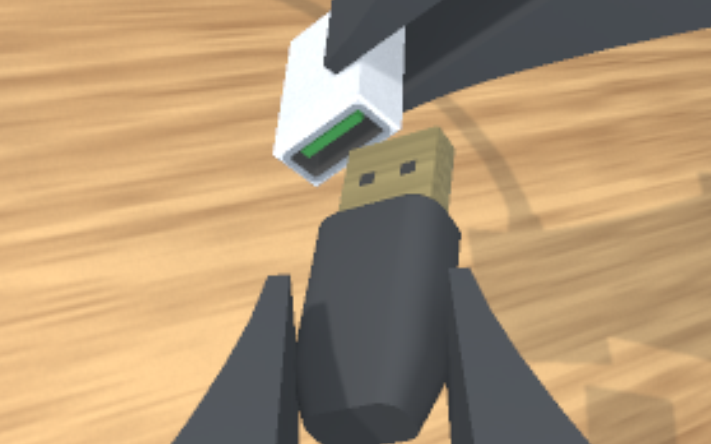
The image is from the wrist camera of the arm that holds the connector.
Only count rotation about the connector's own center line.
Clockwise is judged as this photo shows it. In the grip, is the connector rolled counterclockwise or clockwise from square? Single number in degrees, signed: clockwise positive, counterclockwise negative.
-28
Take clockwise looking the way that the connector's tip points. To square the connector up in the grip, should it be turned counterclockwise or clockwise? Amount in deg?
28° clockwise
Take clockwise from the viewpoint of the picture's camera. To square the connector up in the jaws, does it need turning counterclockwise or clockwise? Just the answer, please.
Clockwise
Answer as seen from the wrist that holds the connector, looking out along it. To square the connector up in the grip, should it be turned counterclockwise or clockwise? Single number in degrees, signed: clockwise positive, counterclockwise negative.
28
